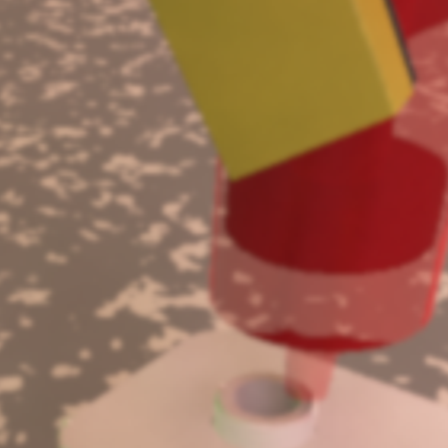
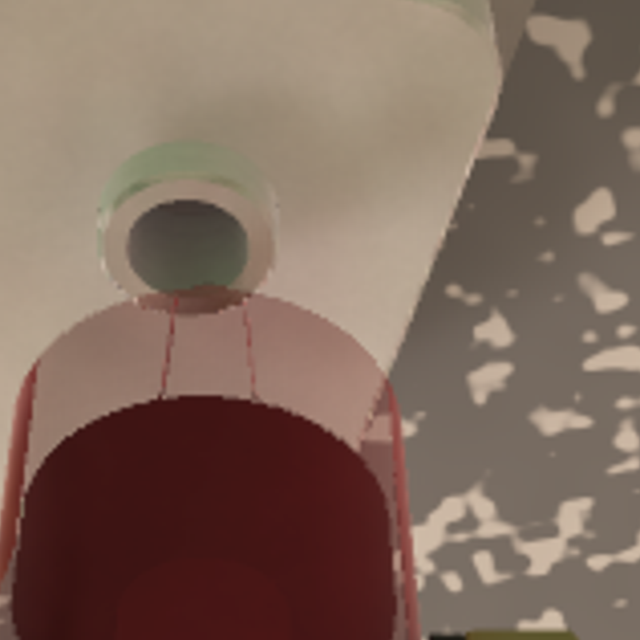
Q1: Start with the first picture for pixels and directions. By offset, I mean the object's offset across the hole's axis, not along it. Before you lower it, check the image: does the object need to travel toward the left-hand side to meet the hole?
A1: Yes
